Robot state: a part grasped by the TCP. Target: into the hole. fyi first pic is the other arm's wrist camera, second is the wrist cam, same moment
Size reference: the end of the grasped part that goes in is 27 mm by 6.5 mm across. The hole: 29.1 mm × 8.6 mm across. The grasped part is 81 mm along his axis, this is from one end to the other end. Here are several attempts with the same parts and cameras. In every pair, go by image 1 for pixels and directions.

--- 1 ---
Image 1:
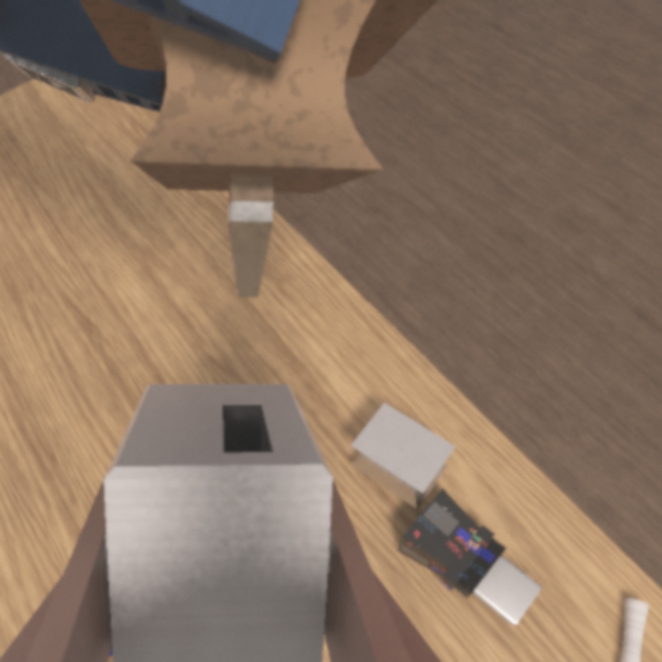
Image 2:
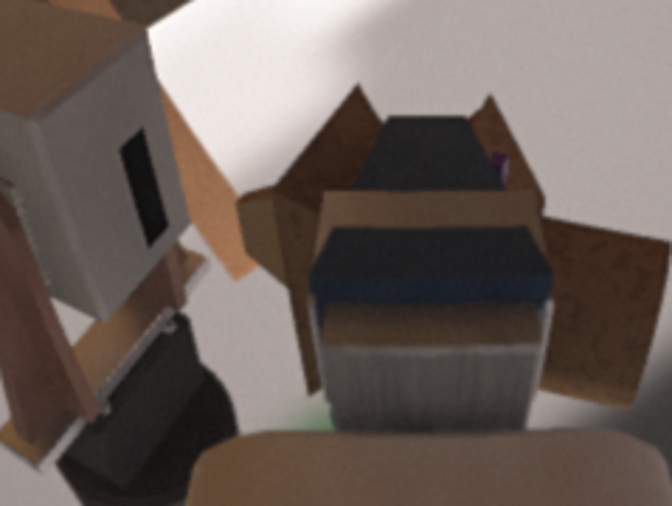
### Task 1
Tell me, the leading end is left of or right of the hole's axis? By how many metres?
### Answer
0.0000 m
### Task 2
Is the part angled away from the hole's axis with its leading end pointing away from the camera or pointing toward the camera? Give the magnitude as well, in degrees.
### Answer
0 degrees

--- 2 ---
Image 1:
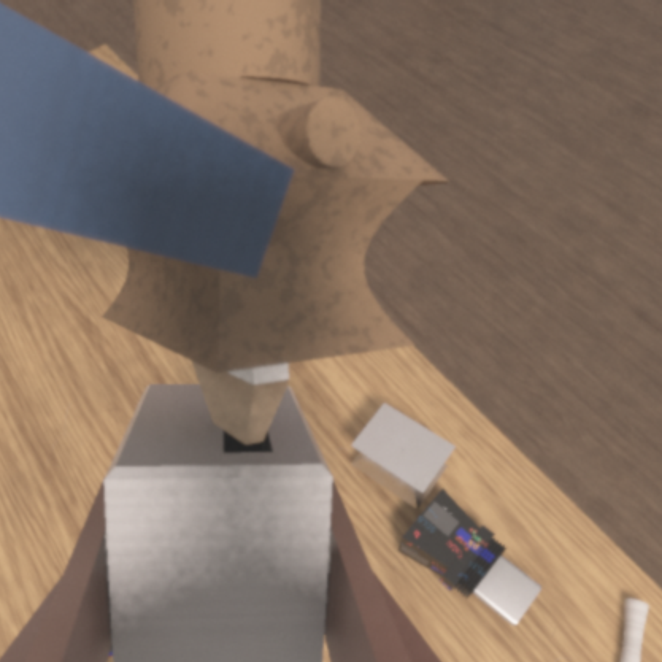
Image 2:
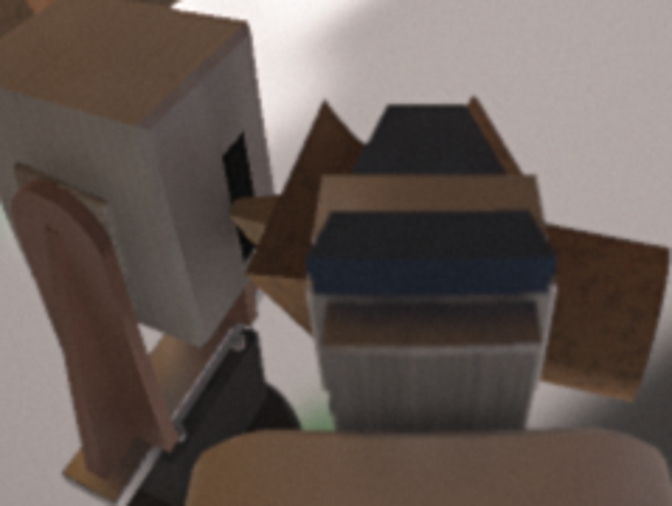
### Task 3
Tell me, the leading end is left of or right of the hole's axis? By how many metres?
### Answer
left, 0.0015 m
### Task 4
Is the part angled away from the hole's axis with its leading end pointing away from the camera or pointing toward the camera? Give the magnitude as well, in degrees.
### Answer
0 degrees

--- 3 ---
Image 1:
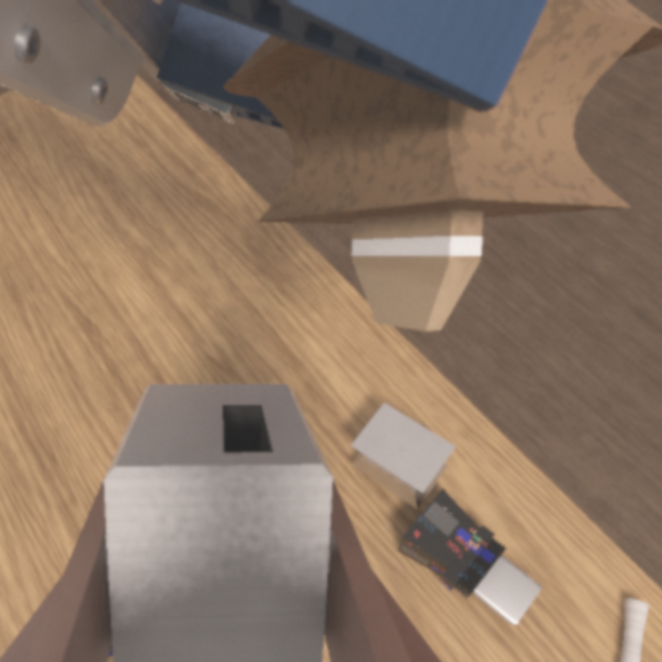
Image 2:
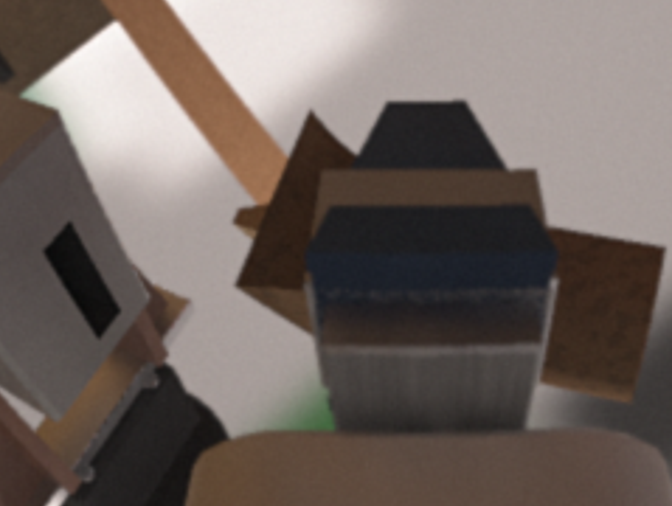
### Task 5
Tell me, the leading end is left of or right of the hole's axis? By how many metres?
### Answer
right, 0.0297 m
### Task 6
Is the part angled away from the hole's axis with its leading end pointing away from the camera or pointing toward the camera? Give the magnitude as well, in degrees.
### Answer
toward, 2 degrees

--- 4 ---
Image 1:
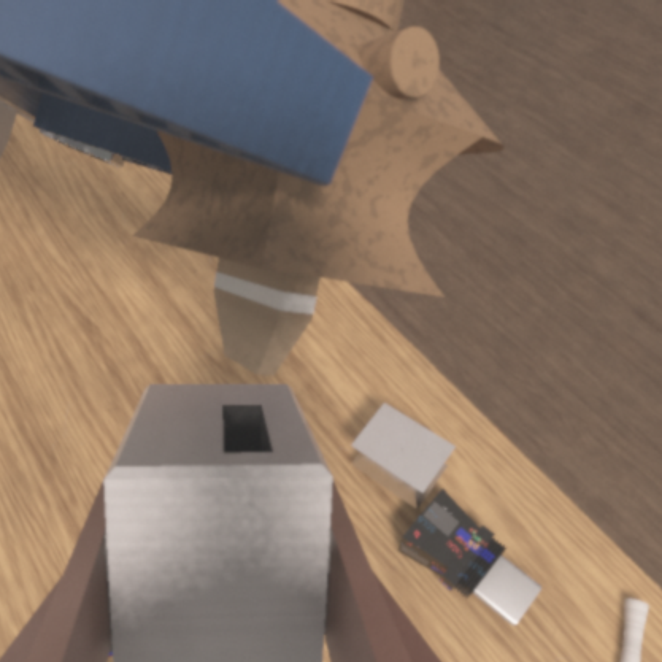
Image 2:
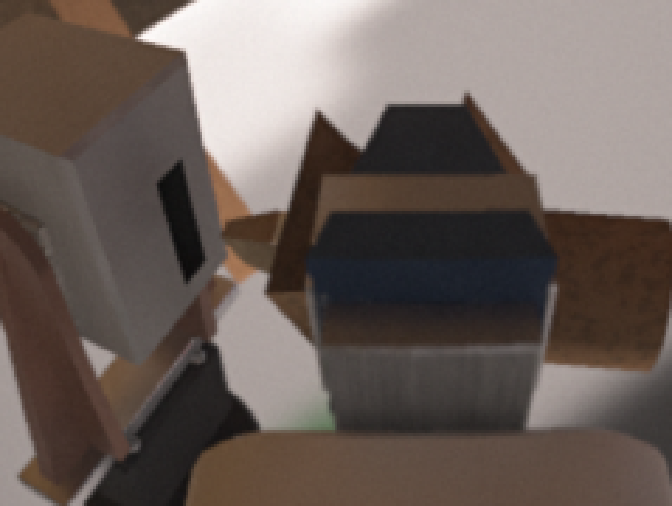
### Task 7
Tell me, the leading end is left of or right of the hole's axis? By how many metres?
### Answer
right, 0.0005 m
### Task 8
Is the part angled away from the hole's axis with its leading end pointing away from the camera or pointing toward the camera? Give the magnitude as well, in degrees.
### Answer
toward, 1 degree
